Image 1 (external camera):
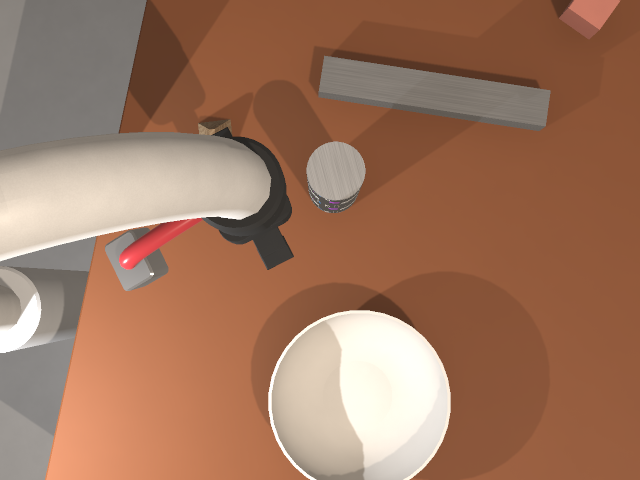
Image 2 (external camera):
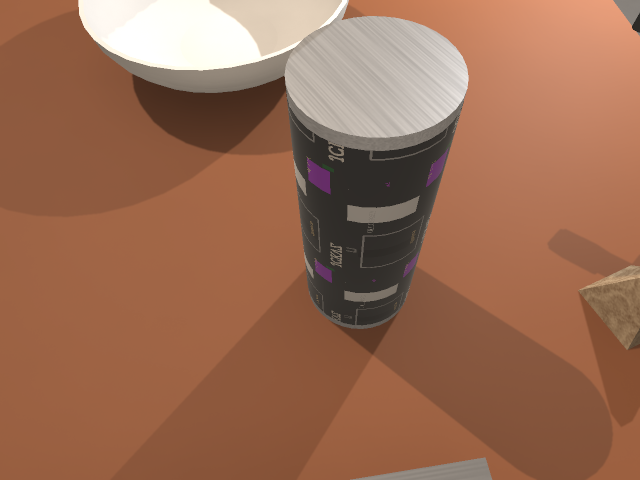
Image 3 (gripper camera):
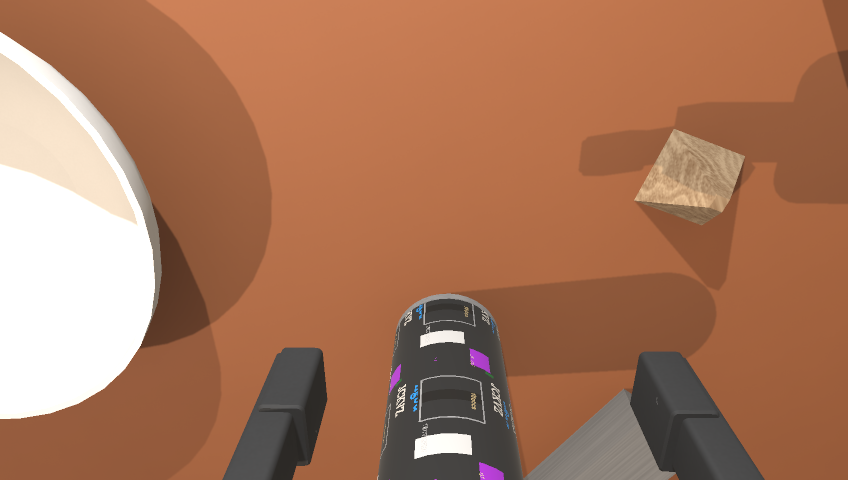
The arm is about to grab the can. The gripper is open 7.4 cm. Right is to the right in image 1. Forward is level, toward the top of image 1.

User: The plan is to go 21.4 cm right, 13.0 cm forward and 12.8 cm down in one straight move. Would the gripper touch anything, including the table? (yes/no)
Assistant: yes
